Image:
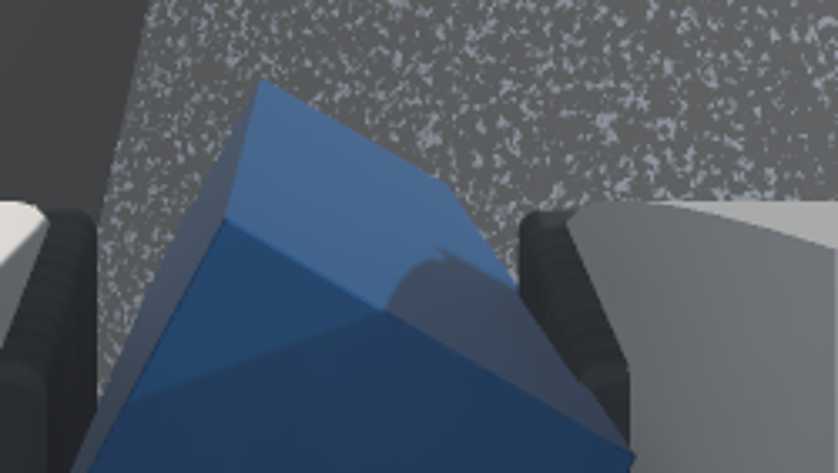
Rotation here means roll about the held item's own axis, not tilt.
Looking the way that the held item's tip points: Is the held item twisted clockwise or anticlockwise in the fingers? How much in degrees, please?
29.1° clockwise
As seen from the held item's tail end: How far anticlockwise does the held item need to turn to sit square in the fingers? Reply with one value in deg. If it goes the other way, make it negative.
29.1
